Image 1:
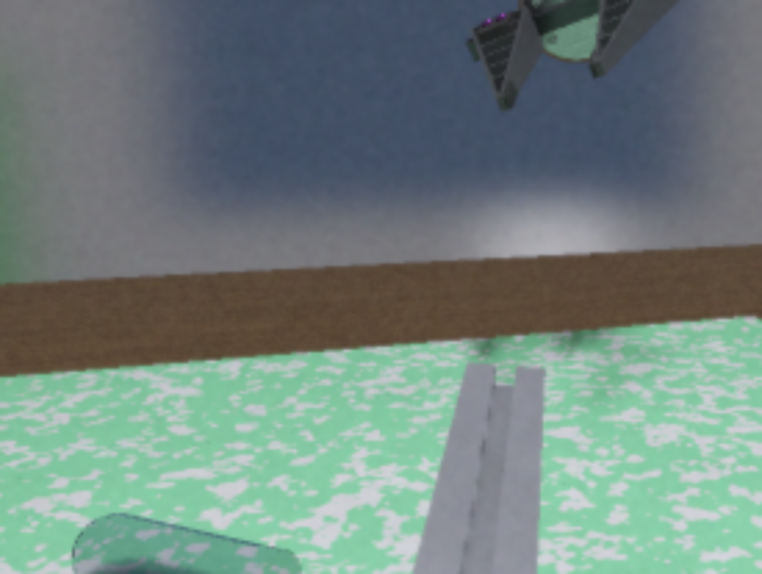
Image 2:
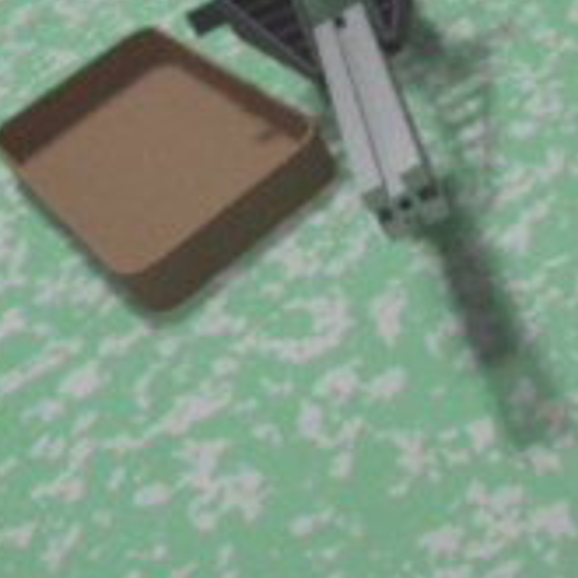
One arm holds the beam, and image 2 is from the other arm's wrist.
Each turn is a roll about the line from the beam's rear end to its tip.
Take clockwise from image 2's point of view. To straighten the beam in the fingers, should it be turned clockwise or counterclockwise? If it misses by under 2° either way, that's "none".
clockwise
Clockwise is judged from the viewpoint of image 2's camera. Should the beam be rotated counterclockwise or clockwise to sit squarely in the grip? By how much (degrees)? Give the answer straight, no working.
clockwise, 4°
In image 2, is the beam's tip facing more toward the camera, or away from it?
toward
